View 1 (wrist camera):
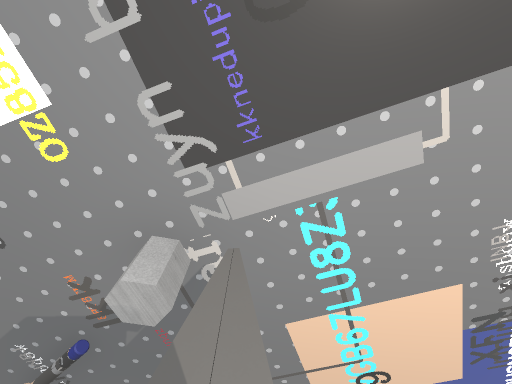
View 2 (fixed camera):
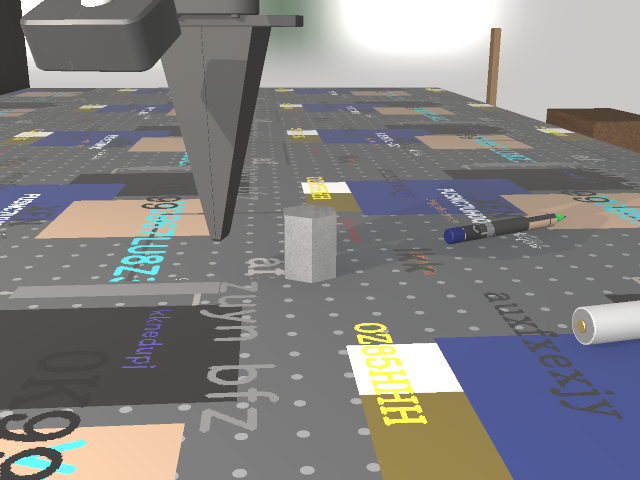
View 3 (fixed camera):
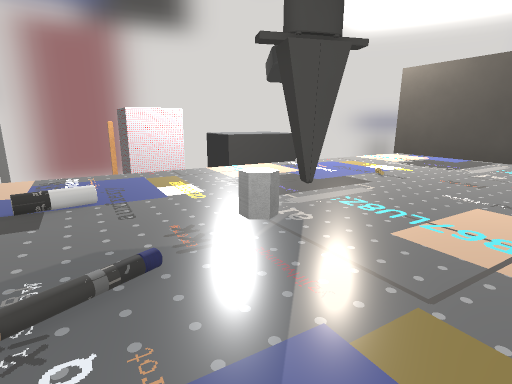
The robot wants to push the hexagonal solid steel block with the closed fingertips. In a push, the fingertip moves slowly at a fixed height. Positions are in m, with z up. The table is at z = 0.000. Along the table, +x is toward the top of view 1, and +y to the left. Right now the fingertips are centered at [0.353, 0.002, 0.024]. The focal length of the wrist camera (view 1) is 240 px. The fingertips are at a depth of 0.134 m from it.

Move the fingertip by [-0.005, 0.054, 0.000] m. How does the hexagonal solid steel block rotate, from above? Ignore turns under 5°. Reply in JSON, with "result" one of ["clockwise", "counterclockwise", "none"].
{"result": "counterclockwise"}

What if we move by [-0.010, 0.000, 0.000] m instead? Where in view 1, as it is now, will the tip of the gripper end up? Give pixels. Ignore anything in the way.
[235, 271]

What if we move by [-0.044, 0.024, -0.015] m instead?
[204, 294]

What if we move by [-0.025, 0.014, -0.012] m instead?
[216, 276]
